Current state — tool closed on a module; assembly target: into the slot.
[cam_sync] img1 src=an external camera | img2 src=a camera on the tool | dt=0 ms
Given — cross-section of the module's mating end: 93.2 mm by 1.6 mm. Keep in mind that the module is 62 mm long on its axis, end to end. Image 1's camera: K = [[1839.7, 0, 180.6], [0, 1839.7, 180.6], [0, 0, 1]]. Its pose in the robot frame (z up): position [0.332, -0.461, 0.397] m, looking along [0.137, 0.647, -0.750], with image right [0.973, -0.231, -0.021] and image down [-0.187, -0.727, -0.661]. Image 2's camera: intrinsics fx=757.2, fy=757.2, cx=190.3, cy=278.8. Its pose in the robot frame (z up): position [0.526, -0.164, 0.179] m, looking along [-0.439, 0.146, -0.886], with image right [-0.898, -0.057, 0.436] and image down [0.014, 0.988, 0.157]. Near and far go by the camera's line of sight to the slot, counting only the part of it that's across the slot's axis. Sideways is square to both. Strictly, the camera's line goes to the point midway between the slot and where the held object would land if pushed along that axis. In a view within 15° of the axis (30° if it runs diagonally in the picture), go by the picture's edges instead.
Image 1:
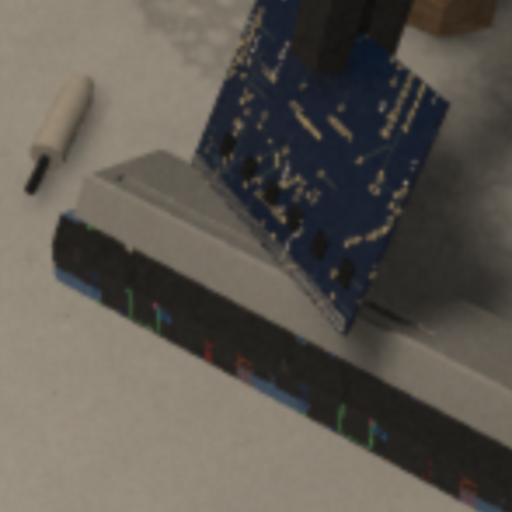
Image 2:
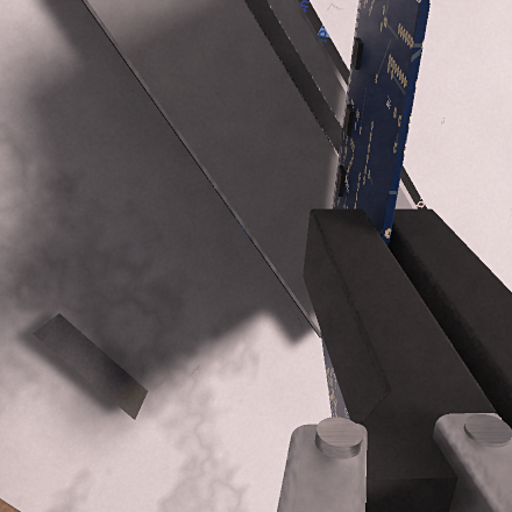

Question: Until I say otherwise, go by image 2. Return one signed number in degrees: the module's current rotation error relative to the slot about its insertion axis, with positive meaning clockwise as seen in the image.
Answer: 35.5
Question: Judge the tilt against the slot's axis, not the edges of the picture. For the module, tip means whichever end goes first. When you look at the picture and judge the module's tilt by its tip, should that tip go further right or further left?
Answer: The tip should go further left.
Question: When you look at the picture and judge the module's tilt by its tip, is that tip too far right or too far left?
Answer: The tip is too far right.
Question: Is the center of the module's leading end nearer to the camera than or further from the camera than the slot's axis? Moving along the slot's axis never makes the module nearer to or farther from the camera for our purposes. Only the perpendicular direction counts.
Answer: Further
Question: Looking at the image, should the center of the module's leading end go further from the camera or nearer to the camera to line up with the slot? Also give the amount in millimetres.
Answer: Nearer, 3 mm
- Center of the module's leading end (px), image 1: [262, 243]
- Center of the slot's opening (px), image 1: [269, 253]
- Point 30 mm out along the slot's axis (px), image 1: [304, 149]
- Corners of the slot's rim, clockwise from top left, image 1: [116, 178], [124, 175], [434, 334], [428, 338]
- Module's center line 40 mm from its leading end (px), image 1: [320, 105]
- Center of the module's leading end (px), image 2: [343, 147]
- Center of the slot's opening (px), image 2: [336, 136]
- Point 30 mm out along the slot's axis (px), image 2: [362, 183]
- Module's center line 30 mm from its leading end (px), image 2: [357, 196]
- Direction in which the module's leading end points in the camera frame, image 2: [0.08, -0.48, 0.87]
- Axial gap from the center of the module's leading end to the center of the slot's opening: 2 mm
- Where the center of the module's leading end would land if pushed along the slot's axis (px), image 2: [341, 145]
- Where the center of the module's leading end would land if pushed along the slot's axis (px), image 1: [261, 248]
